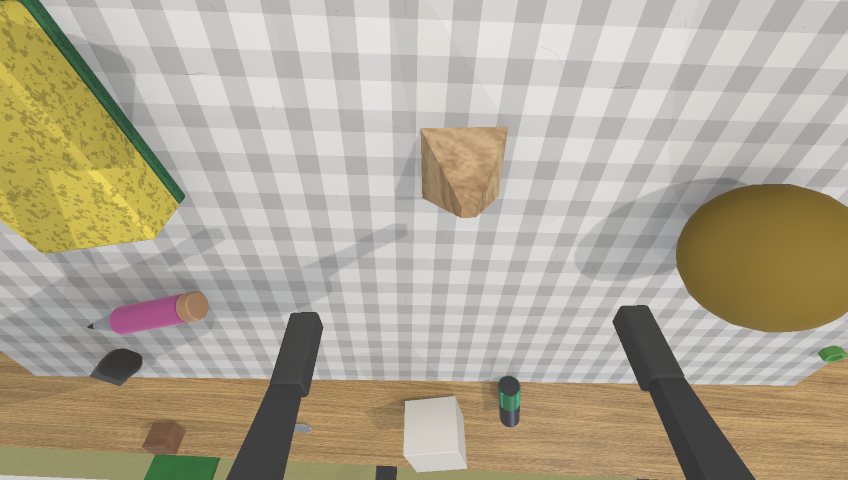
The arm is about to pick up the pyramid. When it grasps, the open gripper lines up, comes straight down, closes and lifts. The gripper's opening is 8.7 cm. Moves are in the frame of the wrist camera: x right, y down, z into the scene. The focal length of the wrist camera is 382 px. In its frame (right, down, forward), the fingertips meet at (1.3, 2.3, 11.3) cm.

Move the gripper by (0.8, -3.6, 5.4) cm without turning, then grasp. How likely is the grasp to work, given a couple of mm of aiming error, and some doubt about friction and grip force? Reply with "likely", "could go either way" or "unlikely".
could go either way

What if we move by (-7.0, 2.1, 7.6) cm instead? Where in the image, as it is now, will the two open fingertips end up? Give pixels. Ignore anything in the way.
(222, 329) and (396, 325)

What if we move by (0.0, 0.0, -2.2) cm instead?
(297, 338) and (660, 331)

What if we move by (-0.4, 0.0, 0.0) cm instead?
(309, 319) and (603, 313)

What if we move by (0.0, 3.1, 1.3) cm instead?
(331, 405) and (595, 401)

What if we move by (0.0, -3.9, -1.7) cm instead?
(303, 181) and (649, 172)

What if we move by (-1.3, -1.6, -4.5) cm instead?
(180, 282) and (666, 271)

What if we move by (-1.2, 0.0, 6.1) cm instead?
(330, 292) and (521, 287)

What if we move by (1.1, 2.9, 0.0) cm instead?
(356, 418) and (651, 413)
